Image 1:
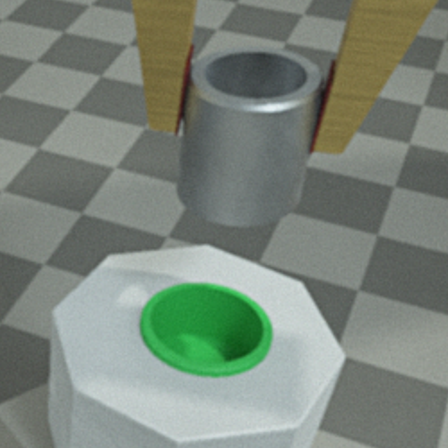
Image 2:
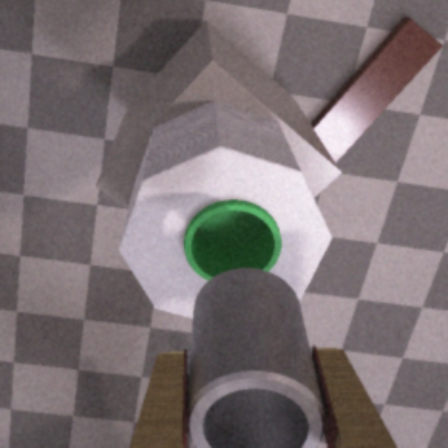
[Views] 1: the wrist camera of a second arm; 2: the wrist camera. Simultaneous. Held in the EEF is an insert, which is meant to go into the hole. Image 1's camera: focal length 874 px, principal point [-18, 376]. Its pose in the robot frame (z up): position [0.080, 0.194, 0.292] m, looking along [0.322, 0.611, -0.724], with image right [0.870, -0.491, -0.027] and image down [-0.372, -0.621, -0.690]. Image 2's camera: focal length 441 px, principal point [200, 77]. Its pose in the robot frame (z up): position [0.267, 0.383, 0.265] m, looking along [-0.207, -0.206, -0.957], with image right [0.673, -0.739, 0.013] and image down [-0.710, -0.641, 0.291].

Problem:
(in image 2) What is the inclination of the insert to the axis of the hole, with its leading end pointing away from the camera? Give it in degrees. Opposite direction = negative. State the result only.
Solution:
0.5
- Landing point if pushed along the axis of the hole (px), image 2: [234, 228]
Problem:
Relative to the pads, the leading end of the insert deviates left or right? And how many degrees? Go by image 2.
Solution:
Right, 3.1°
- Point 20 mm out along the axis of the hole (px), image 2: [238, 292]
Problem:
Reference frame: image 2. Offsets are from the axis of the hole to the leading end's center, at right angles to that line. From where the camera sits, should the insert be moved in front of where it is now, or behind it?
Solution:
behind
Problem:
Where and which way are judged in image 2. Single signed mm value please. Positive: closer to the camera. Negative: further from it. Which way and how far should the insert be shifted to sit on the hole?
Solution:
-7.1
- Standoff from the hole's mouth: 34.6 mm
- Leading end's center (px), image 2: [246, 312]
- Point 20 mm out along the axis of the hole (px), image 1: [220, 260]
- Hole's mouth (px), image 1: [206, 323]
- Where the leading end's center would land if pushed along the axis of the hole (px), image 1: [212, 305]
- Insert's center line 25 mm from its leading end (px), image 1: [253, 87]
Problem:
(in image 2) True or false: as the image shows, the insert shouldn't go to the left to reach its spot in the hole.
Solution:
False
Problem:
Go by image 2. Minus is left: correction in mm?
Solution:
-1.5 mm
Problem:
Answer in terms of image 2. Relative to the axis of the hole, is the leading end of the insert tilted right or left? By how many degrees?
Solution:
Right, 3.1°
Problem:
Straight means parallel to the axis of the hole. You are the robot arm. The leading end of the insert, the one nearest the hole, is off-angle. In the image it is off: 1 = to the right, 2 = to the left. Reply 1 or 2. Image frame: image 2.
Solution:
1
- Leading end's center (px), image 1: [237, 190]
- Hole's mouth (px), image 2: [233, 246]
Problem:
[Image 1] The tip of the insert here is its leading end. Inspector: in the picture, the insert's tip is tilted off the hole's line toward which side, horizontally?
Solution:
Right
